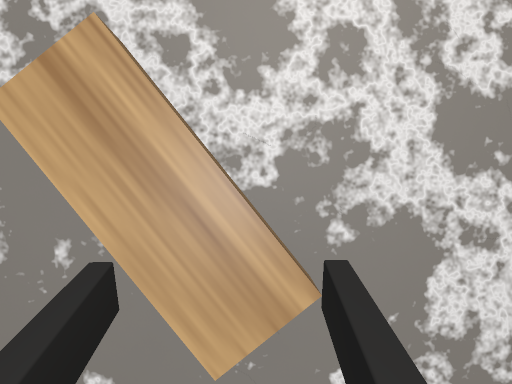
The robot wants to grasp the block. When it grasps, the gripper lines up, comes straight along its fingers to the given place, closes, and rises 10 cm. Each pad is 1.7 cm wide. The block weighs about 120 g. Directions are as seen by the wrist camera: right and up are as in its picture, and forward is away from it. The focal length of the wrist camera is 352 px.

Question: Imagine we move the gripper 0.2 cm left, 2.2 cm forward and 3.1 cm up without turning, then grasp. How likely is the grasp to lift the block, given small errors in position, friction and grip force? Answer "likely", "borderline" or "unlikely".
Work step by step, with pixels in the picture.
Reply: Open fingertips: [135, 187] and [306, 186]
Their height above the table: 3.2 cm
Way in: clear.
Between the pads: nothing. They close 0.2 cm short of it.
Answer: unlikely
